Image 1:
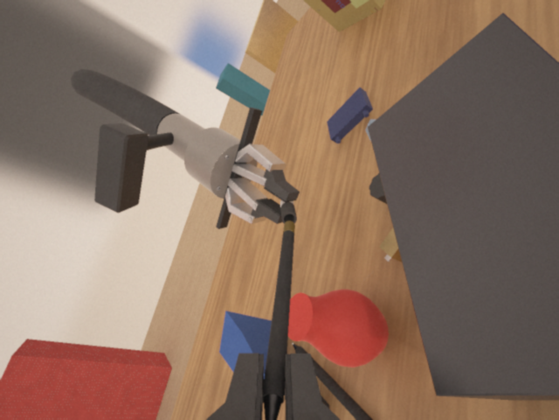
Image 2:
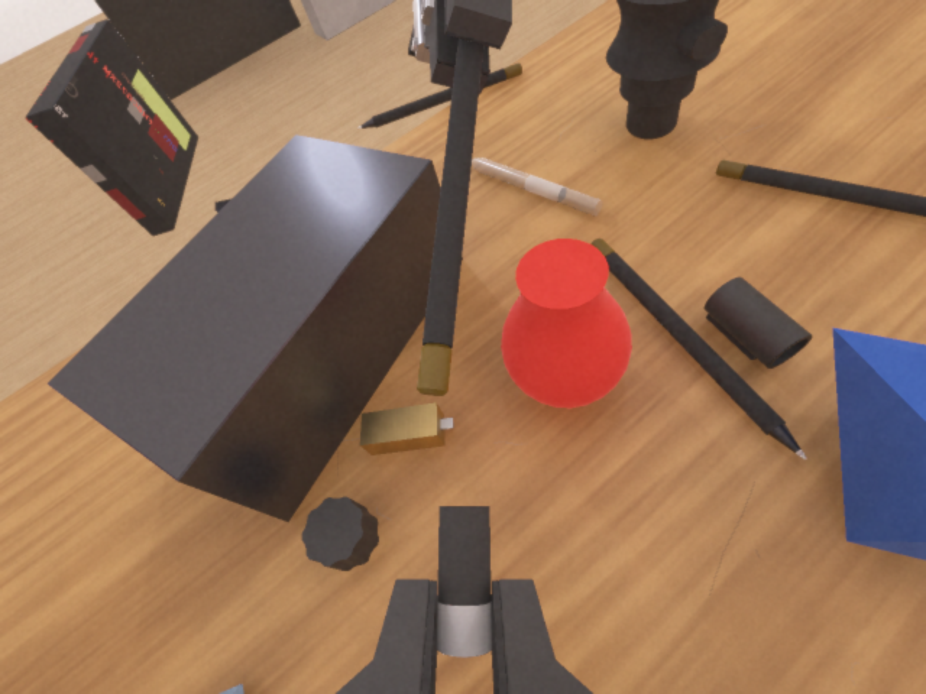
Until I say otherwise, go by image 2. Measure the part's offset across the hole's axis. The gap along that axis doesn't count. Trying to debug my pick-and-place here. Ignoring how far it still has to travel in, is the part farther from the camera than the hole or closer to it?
Closer
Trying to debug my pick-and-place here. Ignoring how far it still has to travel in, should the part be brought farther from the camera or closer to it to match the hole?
Farther
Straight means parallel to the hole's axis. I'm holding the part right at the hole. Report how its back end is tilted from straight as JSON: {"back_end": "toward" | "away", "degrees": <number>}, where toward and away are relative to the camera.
{"back_end": "toward", "degrees": 6.0}
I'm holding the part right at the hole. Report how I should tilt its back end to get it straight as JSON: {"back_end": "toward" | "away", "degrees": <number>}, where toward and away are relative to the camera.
{"back_end": "away", "degrees": 6.0}
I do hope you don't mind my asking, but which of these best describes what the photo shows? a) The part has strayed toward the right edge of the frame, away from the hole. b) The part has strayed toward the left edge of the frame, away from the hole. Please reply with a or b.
b
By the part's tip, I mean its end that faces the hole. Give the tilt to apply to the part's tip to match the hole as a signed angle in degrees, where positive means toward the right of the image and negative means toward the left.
+5.2°
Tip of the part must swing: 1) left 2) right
2
